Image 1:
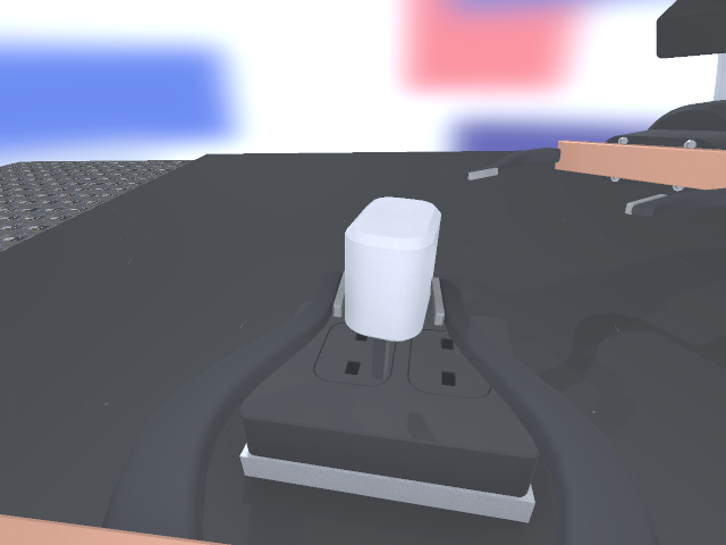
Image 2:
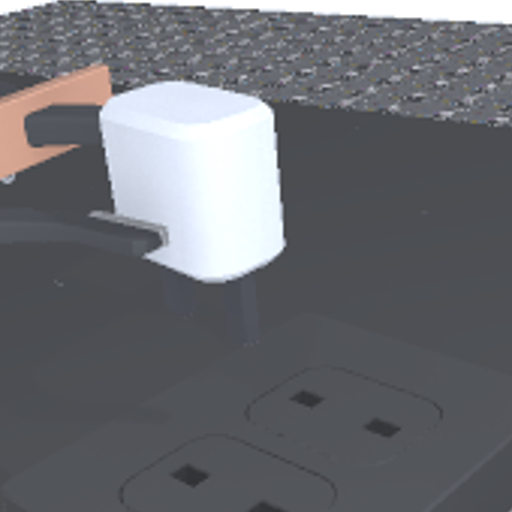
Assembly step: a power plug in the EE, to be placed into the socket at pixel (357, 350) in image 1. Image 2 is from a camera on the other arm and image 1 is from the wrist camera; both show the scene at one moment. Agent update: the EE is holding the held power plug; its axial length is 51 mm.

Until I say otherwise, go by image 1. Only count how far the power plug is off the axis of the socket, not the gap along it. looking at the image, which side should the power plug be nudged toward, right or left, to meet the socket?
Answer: left
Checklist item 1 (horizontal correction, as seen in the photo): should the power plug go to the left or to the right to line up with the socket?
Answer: Left
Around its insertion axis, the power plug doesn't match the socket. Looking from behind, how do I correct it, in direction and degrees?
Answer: Counter-clockwise by 5.8°
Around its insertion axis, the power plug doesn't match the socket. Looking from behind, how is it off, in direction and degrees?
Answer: Clockwise by 5.8°
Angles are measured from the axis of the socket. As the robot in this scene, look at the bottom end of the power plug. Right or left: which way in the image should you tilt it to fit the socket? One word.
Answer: right
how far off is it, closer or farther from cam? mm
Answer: closer, 27 mm
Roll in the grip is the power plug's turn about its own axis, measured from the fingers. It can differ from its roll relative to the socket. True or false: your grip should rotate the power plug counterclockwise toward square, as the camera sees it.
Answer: True
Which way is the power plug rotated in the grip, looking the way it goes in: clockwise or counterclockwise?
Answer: clockwise
